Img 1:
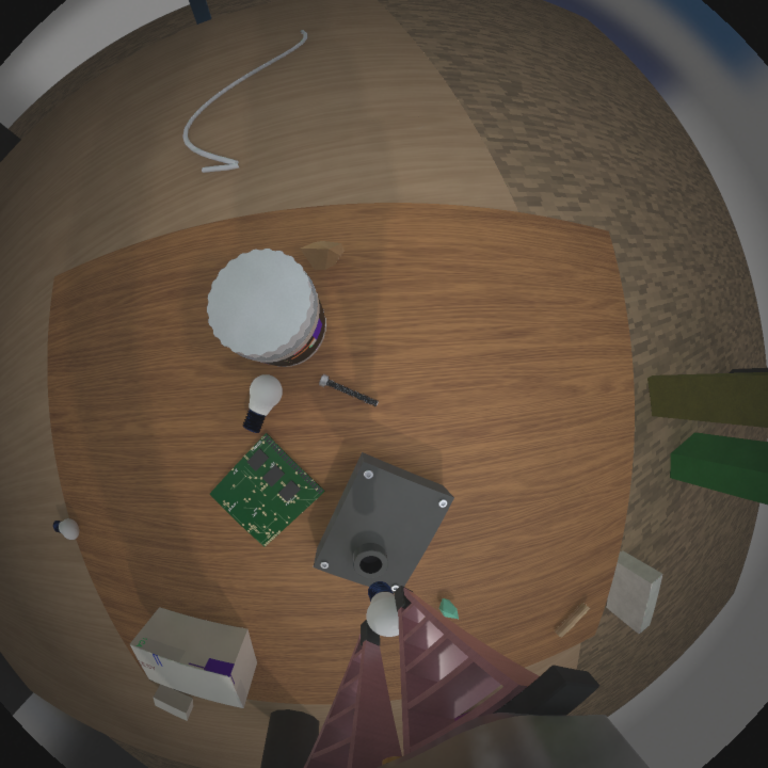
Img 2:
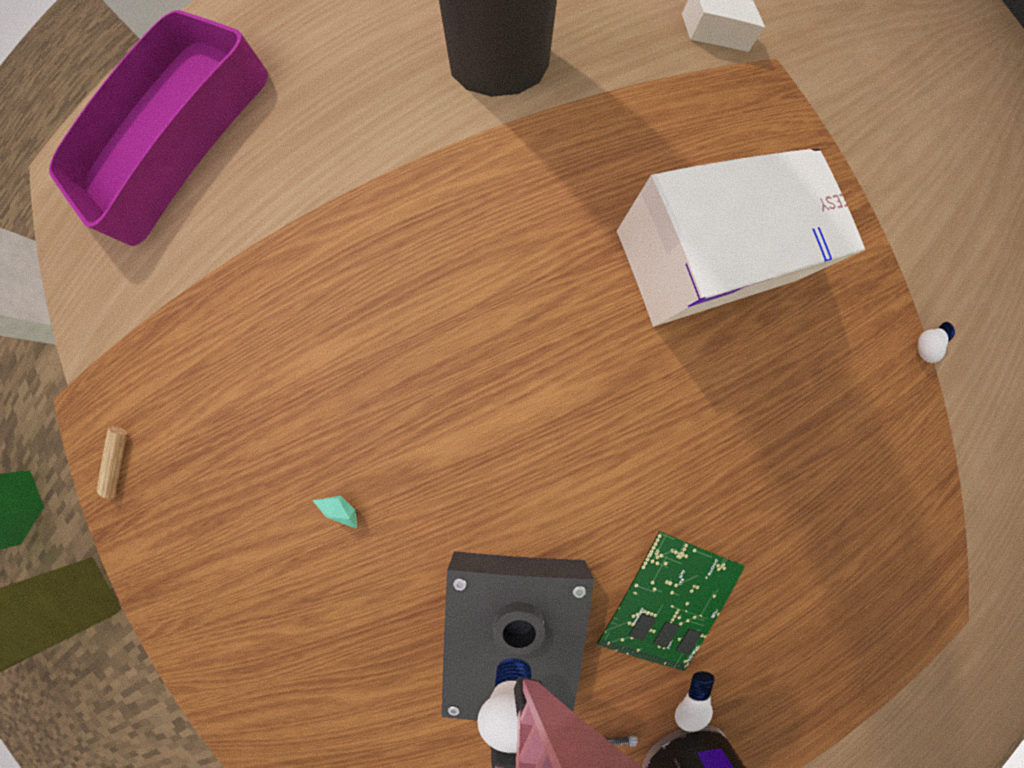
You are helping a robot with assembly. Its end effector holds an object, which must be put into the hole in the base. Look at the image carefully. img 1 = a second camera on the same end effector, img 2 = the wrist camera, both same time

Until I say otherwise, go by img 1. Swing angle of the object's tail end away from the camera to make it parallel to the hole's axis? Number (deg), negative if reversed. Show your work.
If it were straight, the object would be seen about 38° from end-on
It's seen about 31° from end-on
Its tail end leans 38 - 31 = 7° toward the camera, so its leading end points away from the camera
So: 7

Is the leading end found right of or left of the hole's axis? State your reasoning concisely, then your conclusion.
Leading end at [378, 590], hole at [370, 564]
Gap along the axis ≈ 25.1 mm
Pushed straight in, it lands at [375, 564]
Its miss has a component of 4.1 px right
Scale that way ≈ 1.75 px/mm
Offset = 4.1 / 1.75 = 2.3 mm
So: right

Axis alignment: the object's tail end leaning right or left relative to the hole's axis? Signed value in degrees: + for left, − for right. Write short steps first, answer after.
Leading end at [378, 590]
30 mm back along its center line: [392, 622]
If it were straight, that would be at [385, 629]
The difference has a component of 7.7 px right
At about 2.38 px/mm, that's 7.7 / 2.38 = 3.2 mm
Its tail end leans asin(3.2 / 30) = 6° that way, so its leading end points left
So: -6
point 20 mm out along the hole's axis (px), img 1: [373, 584]
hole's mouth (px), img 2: [519, 634]
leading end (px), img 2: [514, 669]
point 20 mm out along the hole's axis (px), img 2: [520, 660]
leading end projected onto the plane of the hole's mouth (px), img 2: [513, 635]

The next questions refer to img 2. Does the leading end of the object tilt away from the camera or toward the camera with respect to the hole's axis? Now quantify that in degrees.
toward, 9 degrees

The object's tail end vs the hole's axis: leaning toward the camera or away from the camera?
away
